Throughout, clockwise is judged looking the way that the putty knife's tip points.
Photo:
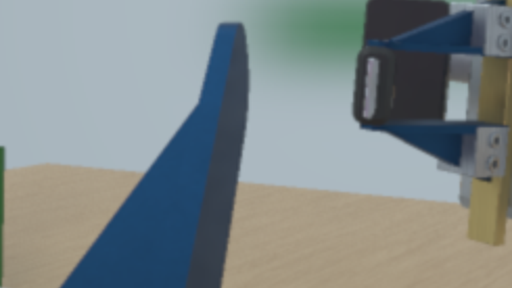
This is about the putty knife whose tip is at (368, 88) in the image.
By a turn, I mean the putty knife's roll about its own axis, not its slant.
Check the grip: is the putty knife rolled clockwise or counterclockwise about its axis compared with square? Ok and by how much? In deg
0.0°
